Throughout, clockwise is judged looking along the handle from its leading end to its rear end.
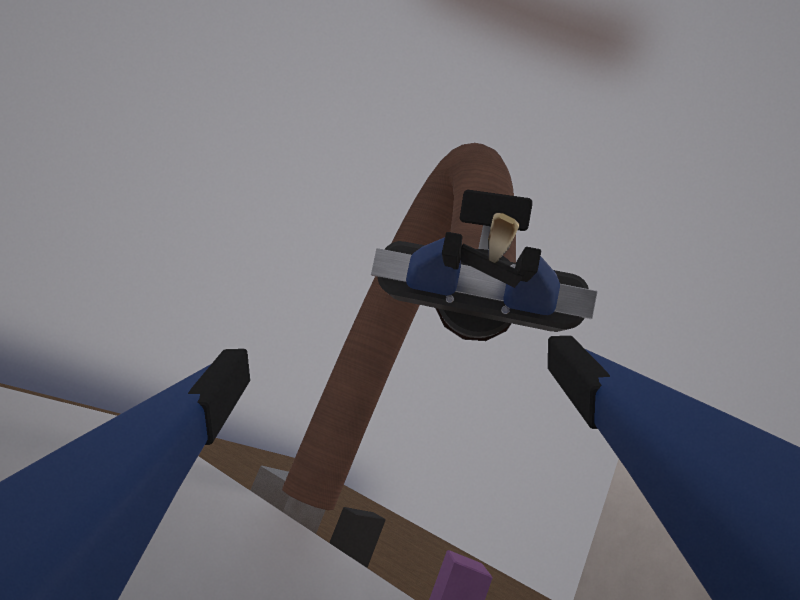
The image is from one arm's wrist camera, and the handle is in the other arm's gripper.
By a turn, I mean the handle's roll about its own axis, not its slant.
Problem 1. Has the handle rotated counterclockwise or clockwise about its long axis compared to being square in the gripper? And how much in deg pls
clockwise, 16°
